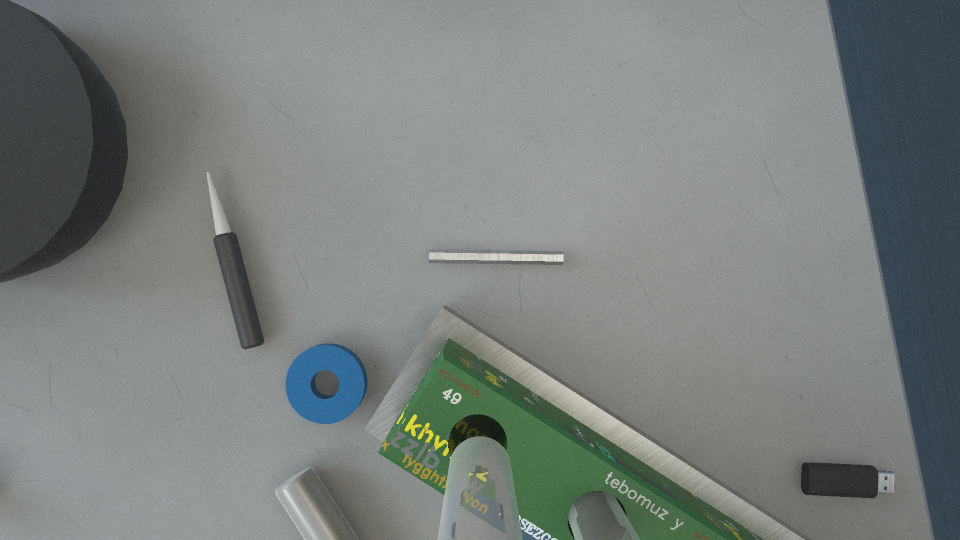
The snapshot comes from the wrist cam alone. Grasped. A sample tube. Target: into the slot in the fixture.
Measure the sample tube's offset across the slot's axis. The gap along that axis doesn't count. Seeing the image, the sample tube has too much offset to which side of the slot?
The right
